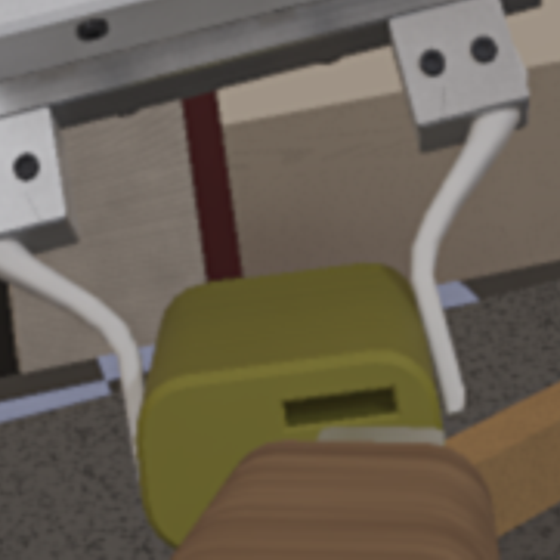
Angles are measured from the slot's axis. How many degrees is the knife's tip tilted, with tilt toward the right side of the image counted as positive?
3°
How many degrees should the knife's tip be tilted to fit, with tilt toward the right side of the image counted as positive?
-3°
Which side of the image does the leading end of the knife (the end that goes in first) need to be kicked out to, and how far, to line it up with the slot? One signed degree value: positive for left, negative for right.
3°
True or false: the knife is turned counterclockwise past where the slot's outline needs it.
False
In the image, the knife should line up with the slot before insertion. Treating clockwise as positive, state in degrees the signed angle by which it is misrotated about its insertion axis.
+7°
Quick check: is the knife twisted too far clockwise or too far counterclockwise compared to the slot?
clockwise
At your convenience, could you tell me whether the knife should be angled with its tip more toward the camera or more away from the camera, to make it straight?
Toward
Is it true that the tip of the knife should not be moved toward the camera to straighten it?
No
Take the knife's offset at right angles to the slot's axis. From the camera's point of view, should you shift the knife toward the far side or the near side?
The far side
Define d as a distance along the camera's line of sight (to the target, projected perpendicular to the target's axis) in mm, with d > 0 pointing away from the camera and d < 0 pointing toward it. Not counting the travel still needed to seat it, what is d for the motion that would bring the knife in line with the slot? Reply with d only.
7.0
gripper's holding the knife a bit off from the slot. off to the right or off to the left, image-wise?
to the right
